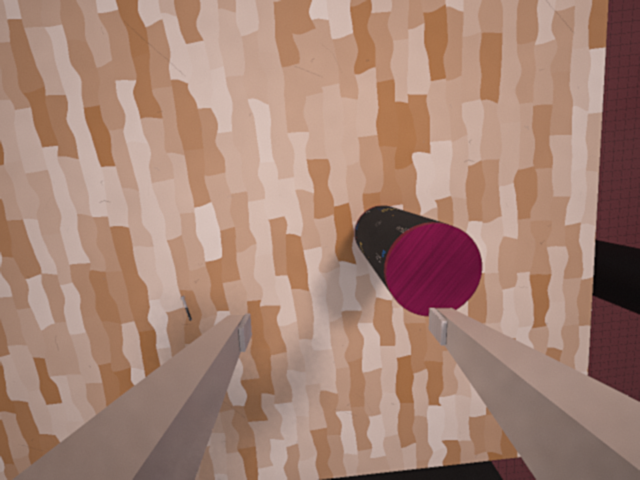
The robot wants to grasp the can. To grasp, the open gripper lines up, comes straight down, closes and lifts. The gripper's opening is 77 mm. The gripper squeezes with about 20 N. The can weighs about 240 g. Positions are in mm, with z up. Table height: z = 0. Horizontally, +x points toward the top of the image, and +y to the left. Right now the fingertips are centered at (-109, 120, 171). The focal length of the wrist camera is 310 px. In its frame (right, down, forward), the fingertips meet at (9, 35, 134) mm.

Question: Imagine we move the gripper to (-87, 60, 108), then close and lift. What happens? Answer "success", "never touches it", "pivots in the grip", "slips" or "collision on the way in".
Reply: success

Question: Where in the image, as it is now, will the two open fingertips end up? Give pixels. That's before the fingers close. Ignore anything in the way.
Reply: (367, 246) and (490, 242)

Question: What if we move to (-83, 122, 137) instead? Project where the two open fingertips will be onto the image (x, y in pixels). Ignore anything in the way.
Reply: (258, 250) and (404, 246)

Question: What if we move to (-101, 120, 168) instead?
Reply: (252, 304) and (427, 299)

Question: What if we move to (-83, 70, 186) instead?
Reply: (377, 278) and (582, 272)

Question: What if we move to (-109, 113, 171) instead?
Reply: (267, 324) and (444, 318)

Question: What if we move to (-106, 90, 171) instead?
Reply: (320, 317) and (496, 311)

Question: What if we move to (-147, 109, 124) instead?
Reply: (287, 348) and (414, 344)

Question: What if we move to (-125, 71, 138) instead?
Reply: (354, 324) and (493, 319)

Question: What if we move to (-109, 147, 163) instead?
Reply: (195, 316) and (364, 311)
